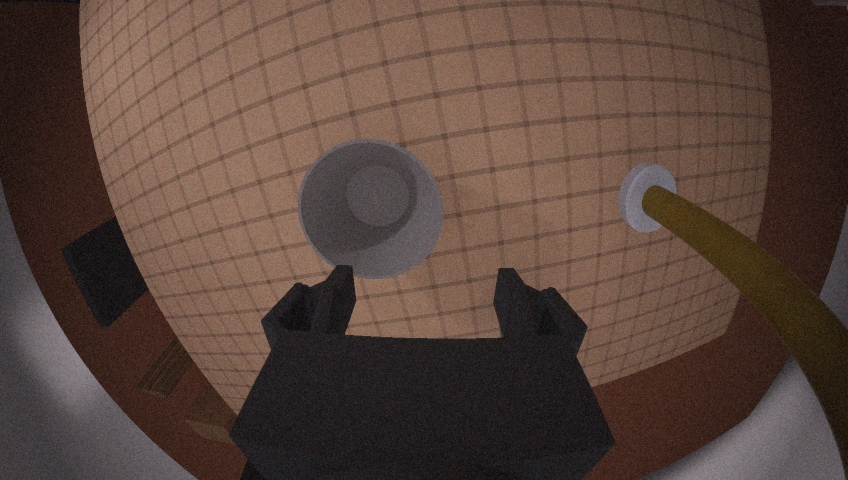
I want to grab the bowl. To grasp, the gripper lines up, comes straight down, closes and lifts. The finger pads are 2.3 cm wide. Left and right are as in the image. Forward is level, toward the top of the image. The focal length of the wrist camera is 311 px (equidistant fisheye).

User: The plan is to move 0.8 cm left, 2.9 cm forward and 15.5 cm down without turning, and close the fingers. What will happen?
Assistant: It swings in the fingers, since they grip too far from its center of mass.

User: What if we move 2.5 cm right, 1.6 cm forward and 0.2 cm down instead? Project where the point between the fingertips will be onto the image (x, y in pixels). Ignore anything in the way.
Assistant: [472, 258]

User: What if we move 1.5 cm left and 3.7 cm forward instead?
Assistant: [393, 219]

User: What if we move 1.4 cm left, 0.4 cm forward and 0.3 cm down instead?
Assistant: [398, 276]

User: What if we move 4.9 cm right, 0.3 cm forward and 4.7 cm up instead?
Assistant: [542, 339]
